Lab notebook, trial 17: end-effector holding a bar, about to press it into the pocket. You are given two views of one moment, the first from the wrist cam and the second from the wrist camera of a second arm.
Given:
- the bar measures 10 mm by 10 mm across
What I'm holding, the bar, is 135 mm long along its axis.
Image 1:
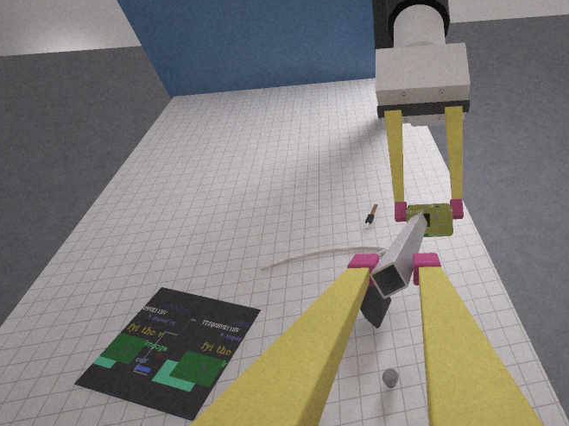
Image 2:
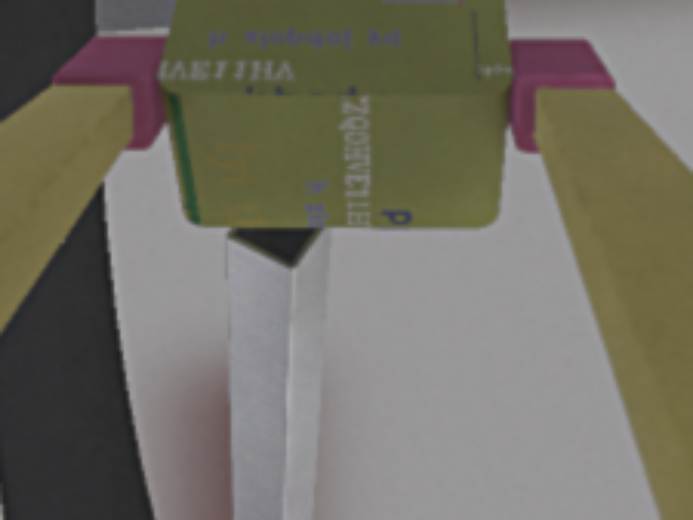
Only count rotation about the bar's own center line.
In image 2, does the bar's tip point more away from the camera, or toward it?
toward
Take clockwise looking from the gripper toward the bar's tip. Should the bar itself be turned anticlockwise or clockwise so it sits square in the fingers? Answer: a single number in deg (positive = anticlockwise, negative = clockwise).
-29
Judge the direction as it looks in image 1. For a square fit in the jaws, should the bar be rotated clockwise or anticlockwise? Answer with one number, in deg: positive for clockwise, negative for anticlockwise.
29
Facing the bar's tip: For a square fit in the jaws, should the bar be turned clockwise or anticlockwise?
anticlockwise
